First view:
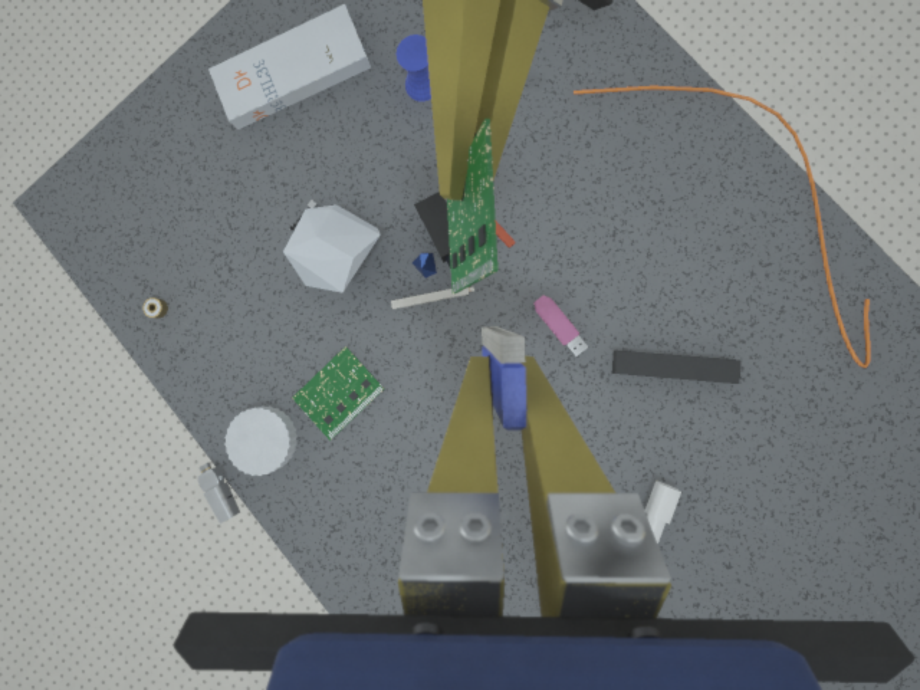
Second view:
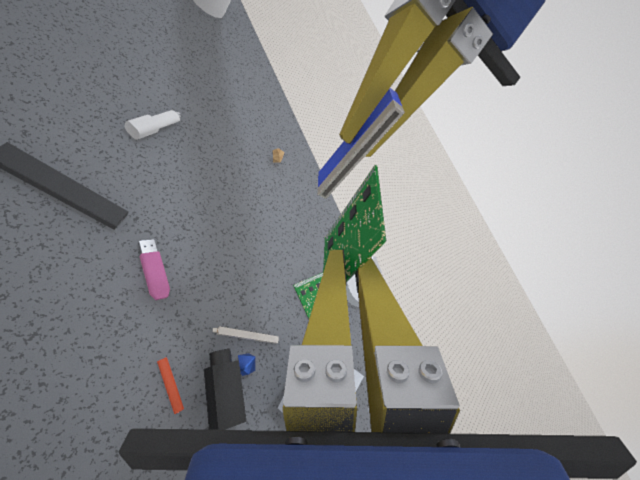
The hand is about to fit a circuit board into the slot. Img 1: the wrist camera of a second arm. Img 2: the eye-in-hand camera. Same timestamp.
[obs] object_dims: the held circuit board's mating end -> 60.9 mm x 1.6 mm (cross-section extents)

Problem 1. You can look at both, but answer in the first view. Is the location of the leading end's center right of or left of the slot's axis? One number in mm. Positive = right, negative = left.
-9.1
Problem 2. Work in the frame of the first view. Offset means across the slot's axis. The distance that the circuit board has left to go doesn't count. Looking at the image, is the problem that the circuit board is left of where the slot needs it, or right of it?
It's left of it.
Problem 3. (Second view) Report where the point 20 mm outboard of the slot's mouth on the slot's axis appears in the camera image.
(358, 180)
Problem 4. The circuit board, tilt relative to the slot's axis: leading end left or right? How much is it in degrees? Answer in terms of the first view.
right, 1 degree
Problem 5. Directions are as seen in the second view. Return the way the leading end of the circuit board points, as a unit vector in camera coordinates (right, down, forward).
[0.05, -0.78, 0.63]
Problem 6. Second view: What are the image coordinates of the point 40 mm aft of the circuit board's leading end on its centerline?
(348, 266)
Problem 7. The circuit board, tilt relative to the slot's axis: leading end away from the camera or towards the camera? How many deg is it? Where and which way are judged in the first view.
towards, 4 degrees
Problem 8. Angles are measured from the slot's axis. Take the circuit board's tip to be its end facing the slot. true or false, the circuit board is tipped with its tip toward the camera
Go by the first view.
true
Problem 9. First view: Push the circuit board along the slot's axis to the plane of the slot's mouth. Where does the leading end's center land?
(472, 329)
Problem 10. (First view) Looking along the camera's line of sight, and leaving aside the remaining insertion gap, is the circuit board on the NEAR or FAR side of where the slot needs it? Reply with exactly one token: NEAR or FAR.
FAR
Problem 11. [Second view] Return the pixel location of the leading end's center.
(347, 206)
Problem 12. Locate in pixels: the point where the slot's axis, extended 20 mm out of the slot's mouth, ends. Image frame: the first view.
(496, 270)
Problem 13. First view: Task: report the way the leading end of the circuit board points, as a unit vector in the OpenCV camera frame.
[0.06, 1.00, 0.01]
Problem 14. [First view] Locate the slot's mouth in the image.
(498, 330)
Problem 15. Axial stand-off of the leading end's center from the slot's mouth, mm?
16.7 mm
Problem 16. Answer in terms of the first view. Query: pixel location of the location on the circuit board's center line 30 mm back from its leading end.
(466, 205)
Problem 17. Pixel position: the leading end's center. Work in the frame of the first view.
(471, 284)
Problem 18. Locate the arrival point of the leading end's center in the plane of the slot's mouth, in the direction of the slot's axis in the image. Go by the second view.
(346, 187)
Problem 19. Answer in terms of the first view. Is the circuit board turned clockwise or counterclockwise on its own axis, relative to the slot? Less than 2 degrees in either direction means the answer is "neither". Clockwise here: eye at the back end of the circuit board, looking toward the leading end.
counterclockwise
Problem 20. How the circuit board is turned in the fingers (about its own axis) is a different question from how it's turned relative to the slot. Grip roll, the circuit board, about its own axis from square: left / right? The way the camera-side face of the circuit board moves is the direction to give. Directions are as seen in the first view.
left
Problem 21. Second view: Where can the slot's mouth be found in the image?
(356, 158)
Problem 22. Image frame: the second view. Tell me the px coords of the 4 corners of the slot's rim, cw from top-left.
(395, 110), (399, 113), (325, 196), (321, 194)
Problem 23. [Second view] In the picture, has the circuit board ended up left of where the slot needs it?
Yes
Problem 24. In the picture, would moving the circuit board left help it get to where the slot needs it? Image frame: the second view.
No
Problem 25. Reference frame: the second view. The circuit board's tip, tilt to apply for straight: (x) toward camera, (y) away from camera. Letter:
y
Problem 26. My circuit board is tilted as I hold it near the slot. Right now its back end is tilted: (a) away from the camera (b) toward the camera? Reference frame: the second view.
a
